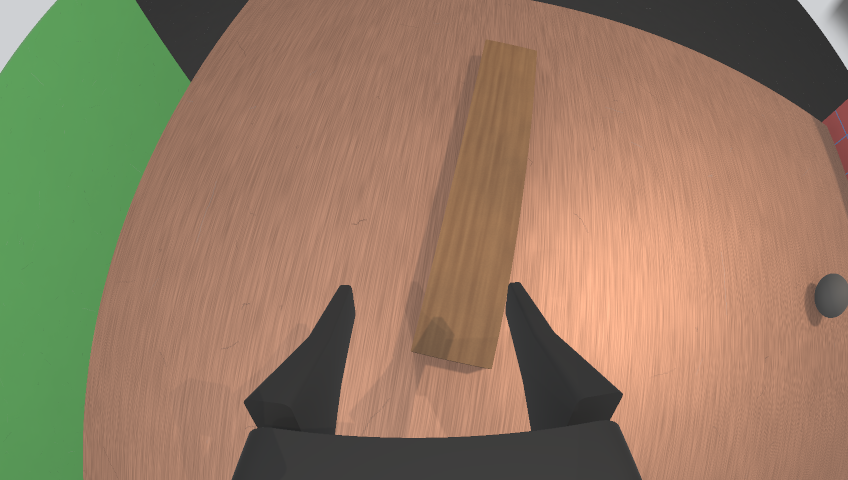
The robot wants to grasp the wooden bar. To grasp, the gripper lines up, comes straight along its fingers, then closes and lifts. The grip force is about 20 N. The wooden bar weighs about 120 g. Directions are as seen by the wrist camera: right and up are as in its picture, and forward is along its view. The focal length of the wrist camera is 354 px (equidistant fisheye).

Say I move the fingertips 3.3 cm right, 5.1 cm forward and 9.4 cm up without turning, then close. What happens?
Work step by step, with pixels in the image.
Open fingertips: (432, 116) and (539, 118)
Their height above the table: 4.7 cm
Way in: clear.
Between the pads: nothing. They close 3.2 cm to the side of it.
Answer: The fingers miss it, and close on air.
